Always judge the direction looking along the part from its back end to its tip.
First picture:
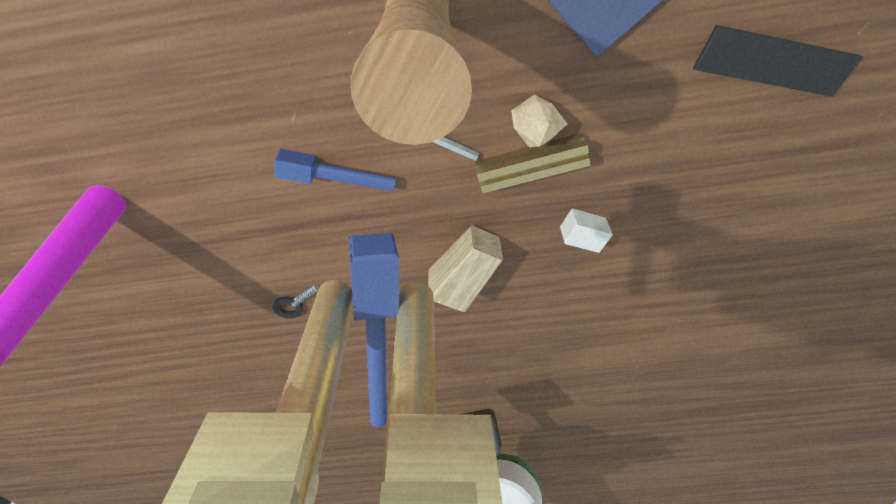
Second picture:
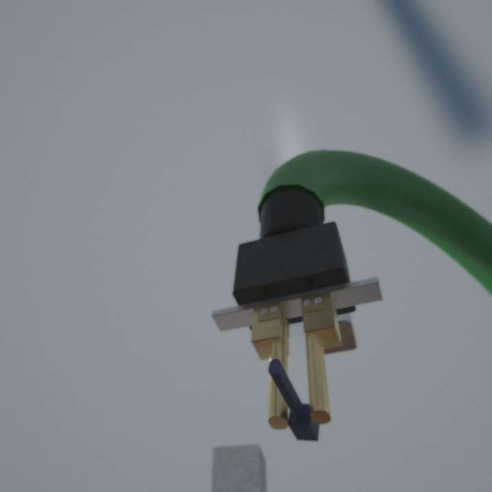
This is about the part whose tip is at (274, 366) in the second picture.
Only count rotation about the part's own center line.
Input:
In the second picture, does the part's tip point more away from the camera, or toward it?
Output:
Toward
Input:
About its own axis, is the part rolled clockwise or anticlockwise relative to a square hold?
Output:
Anticlockwise
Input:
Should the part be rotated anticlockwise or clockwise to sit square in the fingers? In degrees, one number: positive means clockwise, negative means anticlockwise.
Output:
10.1
